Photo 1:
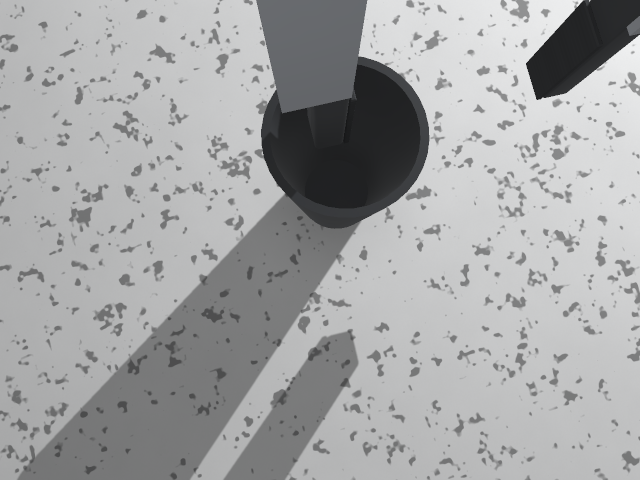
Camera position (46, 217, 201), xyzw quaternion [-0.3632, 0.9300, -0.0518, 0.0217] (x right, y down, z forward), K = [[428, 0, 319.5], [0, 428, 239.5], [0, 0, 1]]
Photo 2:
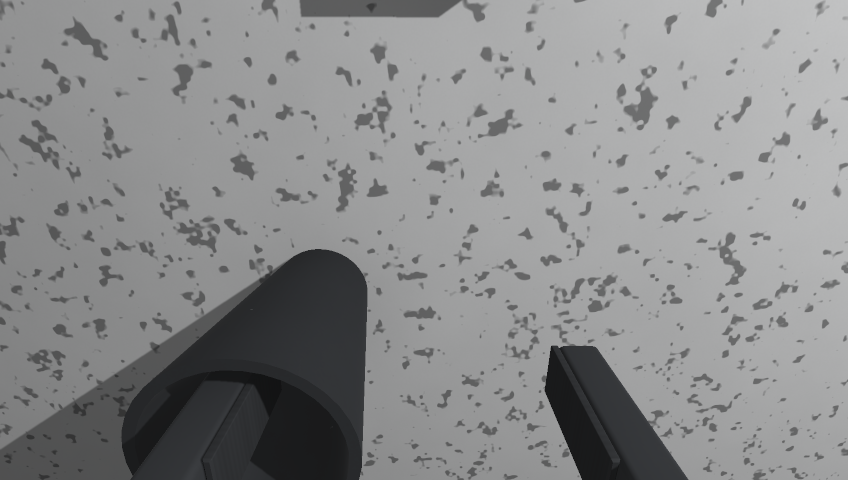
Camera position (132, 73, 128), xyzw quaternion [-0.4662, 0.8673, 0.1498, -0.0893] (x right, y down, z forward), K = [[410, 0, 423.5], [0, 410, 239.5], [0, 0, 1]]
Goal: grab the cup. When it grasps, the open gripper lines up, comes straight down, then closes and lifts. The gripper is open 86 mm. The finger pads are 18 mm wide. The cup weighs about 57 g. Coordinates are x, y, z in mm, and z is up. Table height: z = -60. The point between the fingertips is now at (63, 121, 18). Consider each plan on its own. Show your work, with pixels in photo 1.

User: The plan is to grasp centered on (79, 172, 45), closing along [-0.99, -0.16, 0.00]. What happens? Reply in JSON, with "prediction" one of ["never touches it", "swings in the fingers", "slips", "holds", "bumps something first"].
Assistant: Open fingertips: (241, 79) and (431, 201)
Their height above the table: 105 mm
Way in: clear.
Between the pads: nothing. They close 4 mm short of it.
Answer: {"prediction": "never touches it"}

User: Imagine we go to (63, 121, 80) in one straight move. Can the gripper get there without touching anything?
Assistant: Path of the gripper's tip: (437, 102) to (493, 13)
Height above the table: 78 mm to 140 mm
Nothing is in the way.
Answer: Yes

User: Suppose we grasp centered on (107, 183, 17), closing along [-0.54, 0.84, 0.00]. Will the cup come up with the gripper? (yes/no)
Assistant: Open fingertips: (252, 233) and (289, 49)
Their height above the table: 77 mm
Way in: clear.
The fingers overlap it by 24 mm from their tips.
They meet a corner or a slope.
That's too steep for friction to hold.
Answer: no

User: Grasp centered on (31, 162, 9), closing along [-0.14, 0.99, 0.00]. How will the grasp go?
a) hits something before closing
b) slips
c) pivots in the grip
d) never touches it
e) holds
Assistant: Open fingertips: (373, 299) and (476, 145)
Their height above the table: 69 mm
Way in: clear.
Between the pads: nothing. They close 6 mm to the side of it.
Answer: d

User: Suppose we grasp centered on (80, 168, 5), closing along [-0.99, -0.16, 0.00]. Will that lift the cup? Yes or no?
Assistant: Open fingertips: (261, 111) and (414, 210)
Their height above the table: 65 mm
Way in: clear.
The fingers overlap it by 35 mm from their tips.
Width at the pads: 63 mm
Once gripped, the pads press on it head-on.
Weight: about 57 g
Center of mass: (339, 170), 1 mm horizontally from the middle of where it's gripped
The pads can hold that.
Answer: Yes
